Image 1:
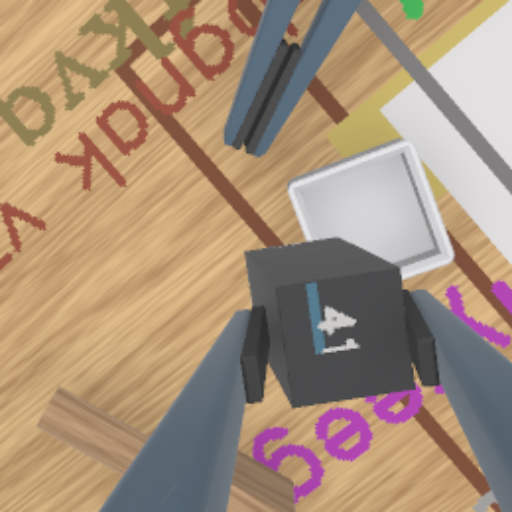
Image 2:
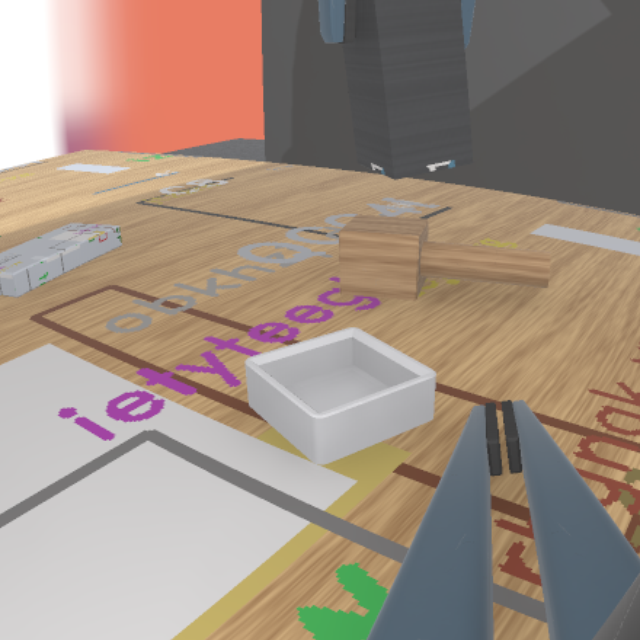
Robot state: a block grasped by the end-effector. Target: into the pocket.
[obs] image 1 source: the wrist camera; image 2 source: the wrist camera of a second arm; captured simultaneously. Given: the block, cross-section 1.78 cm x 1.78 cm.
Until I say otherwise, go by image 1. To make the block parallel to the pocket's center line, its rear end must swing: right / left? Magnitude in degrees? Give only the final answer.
left, 8 degrees
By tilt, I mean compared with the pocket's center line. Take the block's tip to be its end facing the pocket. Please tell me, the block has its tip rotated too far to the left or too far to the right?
Too far to the left.
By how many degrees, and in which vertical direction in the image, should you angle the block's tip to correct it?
3° up
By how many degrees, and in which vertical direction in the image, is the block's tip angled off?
3° down
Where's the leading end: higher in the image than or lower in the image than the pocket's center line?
lower
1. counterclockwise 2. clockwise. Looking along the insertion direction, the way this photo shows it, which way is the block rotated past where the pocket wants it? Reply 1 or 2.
2
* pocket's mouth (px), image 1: (370, 223)
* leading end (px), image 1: (297, 290)
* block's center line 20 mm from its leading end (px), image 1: (318, 311)
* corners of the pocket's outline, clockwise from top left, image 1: (300, 192), (405, 152), (442, 254), (337, 291)
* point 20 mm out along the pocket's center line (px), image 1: (382, 236)
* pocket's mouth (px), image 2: (338, 365)
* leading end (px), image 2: (413, 163)
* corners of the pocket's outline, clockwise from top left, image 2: (257, 359), (352, 331), (422, 371), (320, 408)
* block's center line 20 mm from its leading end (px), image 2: (404, 68)
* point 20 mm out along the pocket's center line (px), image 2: (336, 276)
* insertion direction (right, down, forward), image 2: [0.00, 0.90, 0.43]
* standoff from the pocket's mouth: 41 mm
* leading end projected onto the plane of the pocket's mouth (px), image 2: (409, 342)
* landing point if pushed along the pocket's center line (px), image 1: (291, 252)
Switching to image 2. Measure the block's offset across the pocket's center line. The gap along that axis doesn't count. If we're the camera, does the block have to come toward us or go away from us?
toward us
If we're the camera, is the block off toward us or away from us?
away from us
